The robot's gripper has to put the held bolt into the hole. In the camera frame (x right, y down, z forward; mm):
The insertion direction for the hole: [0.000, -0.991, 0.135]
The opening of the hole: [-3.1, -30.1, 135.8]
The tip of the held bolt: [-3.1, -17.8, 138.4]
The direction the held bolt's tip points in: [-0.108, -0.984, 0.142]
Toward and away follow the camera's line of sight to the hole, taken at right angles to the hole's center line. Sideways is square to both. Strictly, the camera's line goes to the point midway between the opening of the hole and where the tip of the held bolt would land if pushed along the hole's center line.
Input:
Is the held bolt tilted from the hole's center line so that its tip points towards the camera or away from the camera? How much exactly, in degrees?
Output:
away, 0.6 deg
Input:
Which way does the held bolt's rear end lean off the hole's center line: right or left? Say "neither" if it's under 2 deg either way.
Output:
right
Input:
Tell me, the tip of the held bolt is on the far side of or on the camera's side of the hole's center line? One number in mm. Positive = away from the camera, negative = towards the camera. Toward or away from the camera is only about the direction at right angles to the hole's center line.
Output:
+4.2
